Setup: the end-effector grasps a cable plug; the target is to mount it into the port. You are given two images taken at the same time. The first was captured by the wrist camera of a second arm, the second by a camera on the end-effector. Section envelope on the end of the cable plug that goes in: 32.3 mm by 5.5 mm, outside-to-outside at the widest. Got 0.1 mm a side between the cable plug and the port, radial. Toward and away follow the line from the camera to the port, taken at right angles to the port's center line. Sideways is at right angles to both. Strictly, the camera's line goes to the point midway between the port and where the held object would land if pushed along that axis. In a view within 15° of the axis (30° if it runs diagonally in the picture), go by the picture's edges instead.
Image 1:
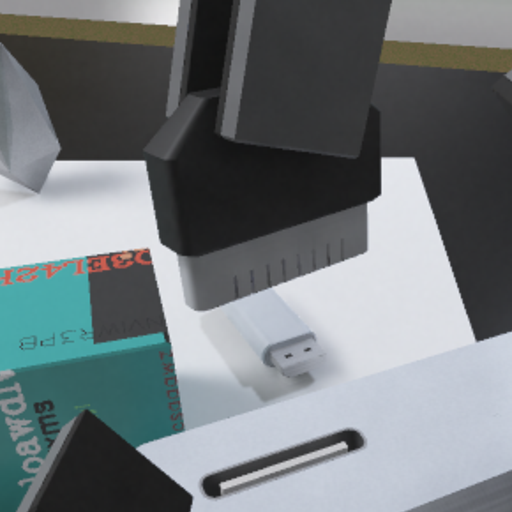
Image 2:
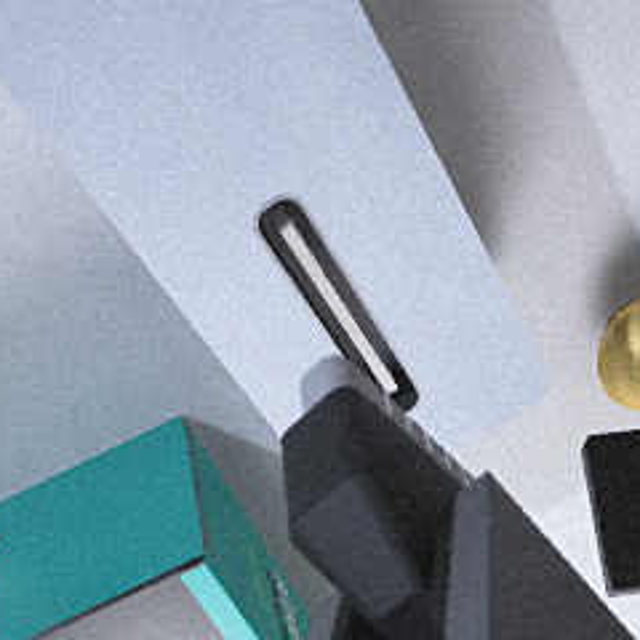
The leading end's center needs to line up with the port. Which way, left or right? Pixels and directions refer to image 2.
left
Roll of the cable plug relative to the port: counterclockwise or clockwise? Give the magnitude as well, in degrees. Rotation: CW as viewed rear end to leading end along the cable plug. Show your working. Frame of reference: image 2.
Across its leading end, its midline runs from (409, 490) to (452, 455)
Matched to the port, that would run from (406, 486) to (455, 459)
So it's rolled about 12° counterclockwise
Final answer: counterclockwise, 12°
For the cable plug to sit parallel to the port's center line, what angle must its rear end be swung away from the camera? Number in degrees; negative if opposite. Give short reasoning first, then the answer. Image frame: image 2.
If it were straight, the cable plug would be seen about 33° from end-on
It's seen about 35° from end-on
Its rear end leans 35 - 33 = 2° farther from the camera, so its leading end points closer to the camera
Final answer: -2
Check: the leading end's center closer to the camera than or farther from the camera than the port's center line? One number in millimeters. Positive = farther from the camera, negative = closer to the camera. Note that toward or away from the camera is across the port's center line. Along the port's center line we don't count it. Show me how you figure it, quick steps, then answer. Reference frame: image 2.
Image 2: leading end at (430, 473), port at (344, 317)
Image 1: leading end at (282, 274), port at (285, 461)
Let g be the gap along the axis, d the offset away from image 2's camera, and s the offset to the right in image 2
s ≈ 0.8 mm
In image 2 it looks 16.4 mm out along the axis: 0.41 g + 0.91 d - 0.01 s = 16.4
In image 1 it looks 28.3 mm out along the axis: 0.69 g - 0.18 d - 0.7 s = 28.3
Solving: g = 41.6 mm, d = -0.7 mm
Final answer: -0.7
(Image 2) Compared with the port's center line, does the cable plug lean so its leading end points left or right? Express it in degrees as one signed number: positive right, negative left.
6
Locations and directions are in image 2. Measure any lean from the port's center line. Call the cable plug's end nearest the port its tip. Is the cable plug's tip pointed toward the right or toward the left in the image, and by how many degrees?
Toward the right, 6°
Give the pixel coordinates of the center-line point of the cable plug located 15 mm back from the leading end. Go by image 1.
(274, 180)
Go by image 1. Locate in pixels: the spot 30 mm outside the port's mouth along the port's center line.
(280, 333)
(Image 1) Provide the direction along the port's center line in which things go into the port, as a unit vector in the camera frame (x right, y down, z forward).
[0.00, 0.81, 0.59]
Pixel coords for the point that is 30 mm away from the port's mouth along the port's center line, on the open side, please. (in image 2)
(397, 425)
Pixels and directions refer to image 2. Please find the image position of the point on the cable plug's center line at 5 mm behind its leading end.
(438, 502)
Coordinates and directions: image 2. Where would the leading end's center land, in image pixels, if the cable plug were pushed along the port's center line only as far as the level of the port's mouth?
(348, 311)
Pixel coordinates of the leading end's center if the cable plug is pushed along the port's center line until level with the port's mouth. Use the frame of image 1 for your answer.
(289, 464)
